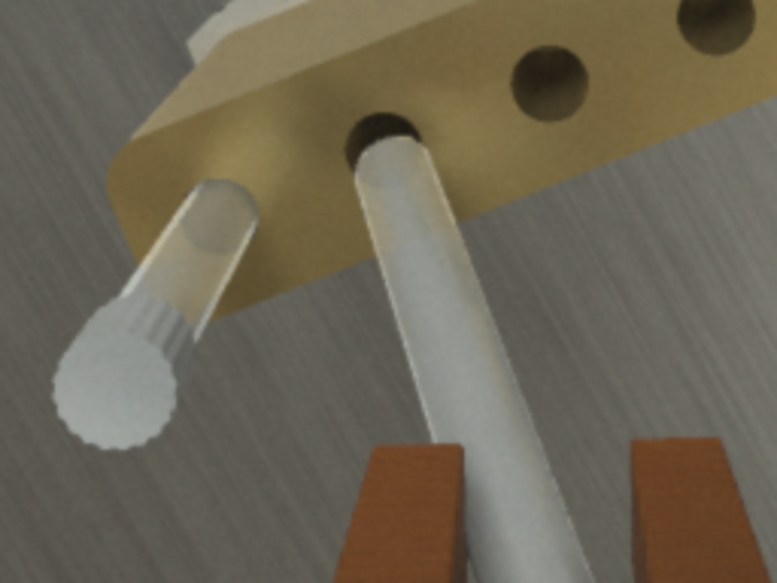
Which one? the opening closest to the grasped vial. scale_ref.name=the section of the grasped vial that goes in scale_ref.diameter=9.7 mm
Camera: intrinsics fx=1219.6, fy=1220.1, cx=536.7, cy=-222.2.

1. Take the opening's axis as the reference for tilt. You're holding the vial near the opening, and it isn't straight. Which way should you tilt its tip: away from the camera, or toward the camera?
away
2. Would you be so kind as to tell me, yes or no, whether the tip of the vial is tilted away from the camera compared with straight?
No
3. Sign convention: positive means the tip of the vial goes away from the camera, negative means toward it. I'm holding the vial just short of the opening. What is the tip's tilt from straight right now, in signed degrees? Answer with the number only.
-16
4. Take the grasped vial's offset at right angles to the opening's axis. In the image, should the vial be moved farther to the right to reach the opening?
No
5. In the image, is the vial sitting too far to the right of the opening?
Yes
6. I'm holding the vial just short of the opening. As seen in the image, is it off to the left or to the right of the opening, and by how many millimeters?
To the right, 1 mm
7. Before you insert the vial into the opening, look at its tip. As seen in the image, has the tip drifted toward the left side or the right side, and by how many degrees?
The left side, 25 degrees
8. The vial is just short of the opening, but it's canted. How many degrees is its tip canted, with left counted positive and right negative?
+25°
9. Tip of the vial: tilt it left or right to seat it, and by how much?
Right by 25°
